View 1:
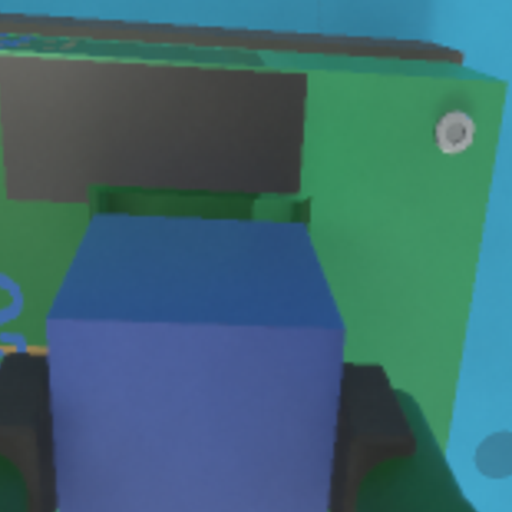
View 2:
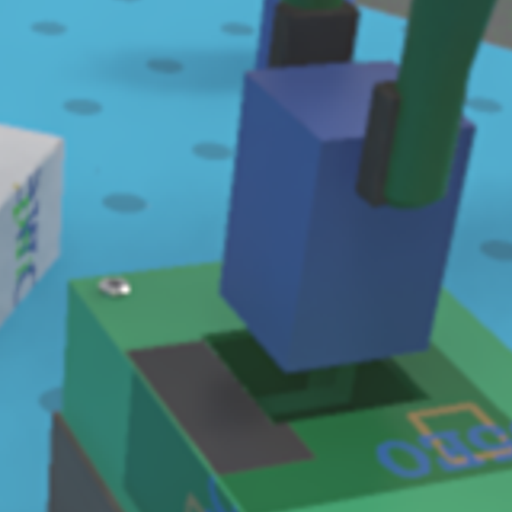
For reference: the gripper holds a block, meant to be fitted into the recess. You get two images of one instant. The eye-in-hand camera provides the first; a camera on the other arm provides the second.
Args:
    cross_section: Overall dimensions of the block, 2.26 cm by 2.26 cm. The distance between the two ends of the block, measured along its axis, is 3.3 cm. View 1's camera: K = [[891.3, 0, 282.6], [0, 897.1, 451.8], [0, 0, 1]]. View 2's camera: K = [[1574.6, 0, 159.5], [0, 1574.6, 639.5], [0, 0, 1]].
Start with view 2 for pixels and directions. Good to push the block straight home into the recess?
Yes. It's lined up and straight, so push it straight in.
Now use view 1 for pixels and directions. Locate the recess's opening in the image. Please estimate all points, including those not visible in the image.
(198, 297)
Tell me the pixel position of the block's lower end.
(198, 318)
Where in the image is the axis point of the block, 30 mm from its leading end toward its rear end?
(196, 439)
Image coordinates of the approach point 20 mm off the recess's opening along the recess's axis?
(197, 360)
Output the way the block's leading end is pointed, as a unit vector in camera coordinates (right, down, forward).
[-0.08, -0.47, 0.88]
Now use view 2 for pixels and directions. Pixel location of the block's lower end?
(321, 321)
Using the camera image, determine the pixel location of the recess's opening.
(313, 366)
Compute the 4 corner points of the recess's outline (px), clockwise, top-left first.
(208, 336), (347, 317), (423, 396), (277, 420)
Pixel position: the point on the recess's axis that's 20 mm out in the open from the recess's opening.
(334, 241)
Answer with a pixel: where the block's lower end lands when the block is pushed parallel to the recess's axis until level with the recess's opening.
(313, 366)
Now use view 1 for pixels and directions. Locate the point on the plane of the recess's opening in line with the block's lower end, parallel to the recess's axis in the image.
(198, 297)
